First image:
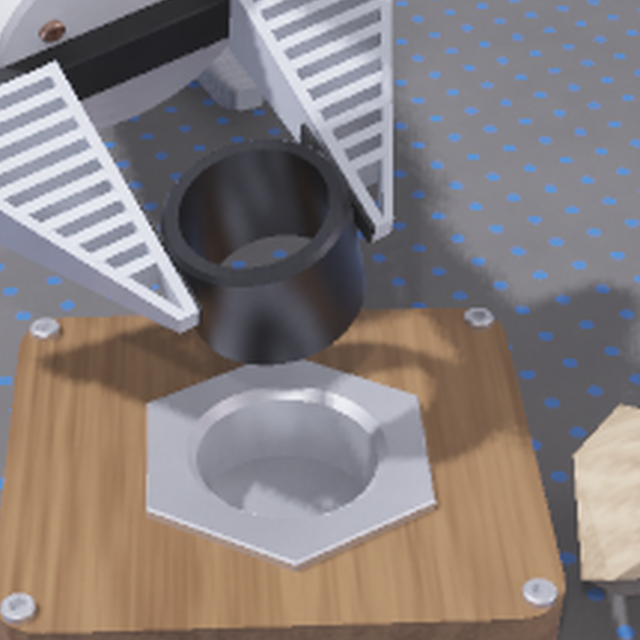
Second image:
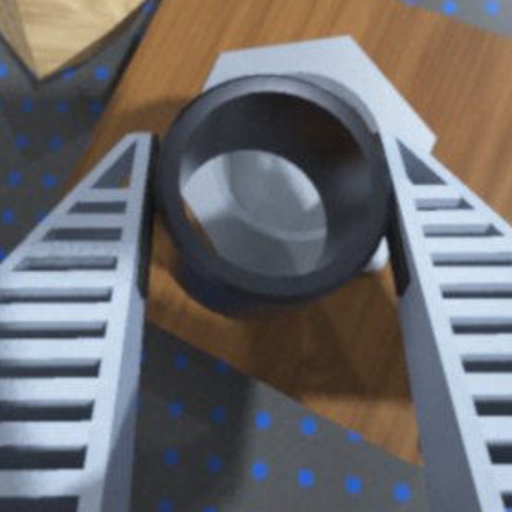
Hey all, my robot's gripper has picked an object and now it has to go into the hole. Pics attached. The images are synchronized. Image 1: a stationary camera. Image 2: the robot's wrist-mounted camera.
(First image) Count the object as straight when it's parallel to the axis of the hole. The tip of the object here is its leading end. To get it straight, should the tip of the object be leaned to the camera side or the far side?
Lean it 16.3° to the camera side.

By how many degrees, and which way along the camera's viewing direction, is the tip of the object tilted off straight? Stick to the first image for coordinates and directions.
16.3° away from the camera

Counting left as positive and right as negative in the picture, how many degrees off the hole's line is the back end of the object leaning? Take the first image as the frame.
9.7°

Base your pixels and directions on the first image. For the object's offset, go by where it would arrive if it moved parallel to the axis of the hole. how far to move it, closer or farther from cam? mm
closer, 19.1 mm

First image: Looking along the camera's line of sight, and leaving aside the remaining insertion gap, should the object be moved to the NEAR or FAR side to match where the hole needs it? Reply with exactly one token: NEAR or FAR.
NEAR

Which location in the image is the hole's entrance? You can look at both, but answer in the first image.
(287, 449)

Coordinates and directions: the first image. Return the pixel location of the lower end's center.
(276, 291)

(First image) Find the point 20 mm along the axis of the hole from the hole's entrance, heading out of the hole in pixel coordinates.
(287, 371)

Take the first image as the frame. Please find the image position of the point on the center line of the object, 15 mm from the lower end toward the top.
(263, 243)

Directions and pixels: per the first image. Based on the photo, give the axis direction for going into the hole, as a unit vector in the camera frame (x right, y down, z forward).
[0.00, 0.73, 0.68]

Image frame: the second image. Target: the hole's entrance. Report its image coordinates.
(295, 153)

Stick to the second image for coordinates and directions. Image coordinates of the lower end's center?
(251, 221)

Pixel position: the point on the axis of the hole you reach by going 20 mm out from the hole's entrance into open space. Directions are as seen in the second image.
(289, 133)

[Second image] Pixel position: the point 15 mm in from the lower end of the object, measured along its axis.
(264, 198)

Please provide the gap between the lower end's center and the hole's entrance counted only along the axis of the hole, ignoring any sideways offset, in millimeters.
25.0

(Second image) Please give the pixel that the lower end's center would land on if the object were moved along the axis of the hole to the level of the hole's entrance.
(267, 230)

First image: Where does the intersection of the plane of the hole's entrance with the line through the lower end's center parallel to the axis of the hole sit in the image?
(276, 389)
